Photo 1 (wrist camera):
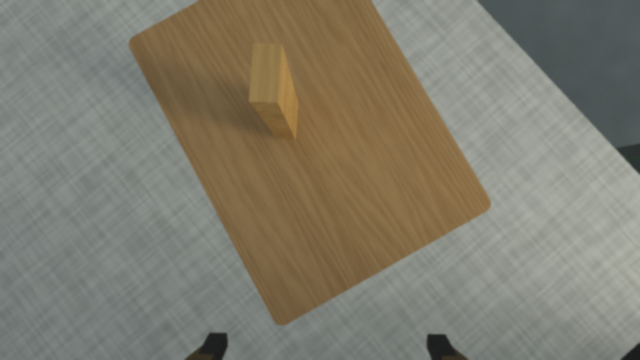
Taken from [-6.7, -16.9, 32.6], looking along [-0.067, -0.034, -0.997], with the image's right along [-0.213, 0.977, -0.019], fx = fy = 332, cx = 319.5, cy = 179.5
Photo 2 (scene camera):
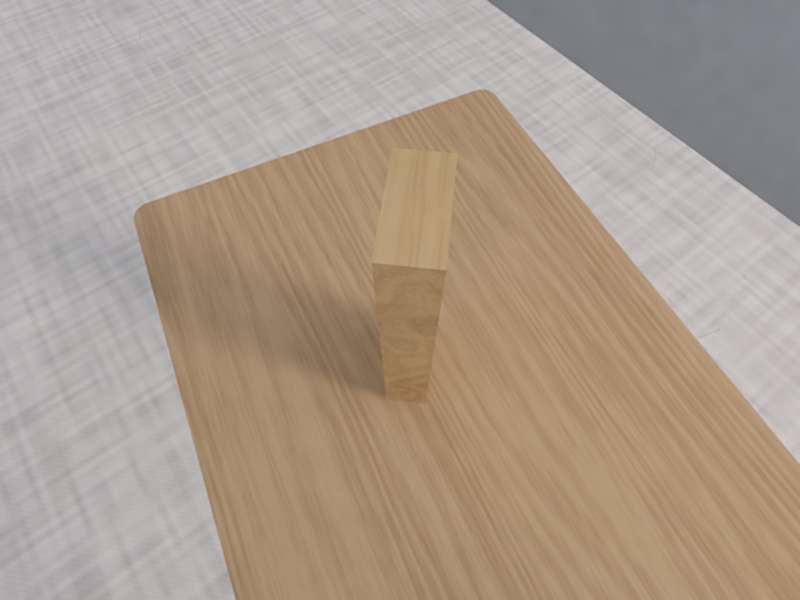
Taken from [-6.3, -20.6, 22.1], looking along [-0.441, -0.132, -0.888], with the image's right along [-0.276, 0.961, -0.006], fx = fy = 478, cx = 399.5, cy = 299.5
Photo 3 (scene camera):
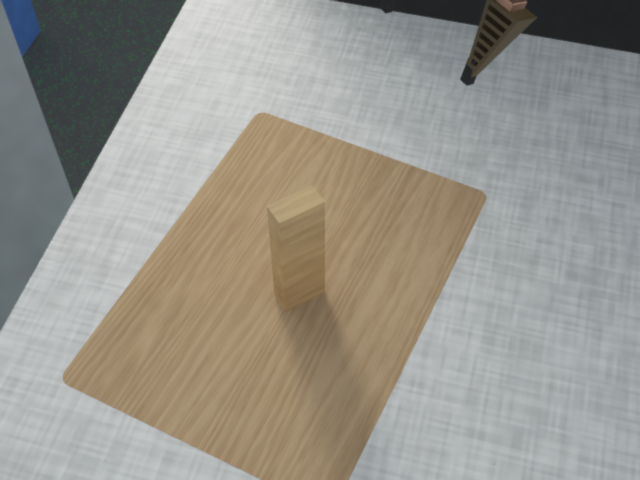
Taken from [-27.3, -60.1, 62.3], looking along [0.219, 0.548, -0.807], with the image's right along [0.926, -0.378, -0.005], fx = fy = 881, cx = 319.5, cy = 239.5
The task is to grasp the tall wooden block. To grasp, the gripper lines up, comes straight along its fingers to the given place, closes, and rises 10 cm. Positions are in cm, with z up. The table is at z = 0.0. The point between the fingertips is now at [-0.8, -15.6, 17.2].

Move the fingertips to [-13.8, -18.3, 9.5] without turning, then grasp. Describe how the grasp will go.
A finger hits the tall wooden block on the way in.

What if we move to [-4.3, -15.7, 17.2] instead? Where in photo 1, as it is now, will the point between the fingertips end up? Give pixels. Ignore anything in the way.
[340, 262]

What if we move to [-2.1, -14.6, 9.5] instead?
[345, 278]

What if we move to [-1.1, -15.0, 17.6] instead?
[342, 339]
